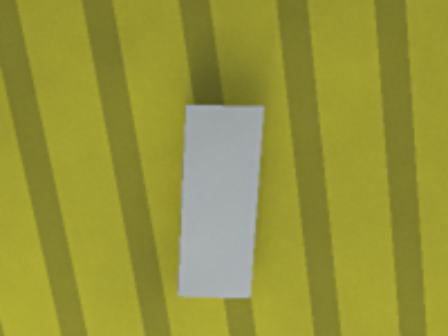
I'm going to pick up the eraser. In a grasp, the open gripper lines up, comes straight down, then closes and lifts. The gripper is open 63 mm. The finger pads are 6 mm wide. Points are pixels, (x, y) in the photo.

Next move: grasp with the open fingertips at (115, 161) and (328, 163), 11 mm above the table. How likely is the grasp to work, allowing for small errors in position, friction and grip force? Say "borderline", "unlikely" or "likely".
borderline
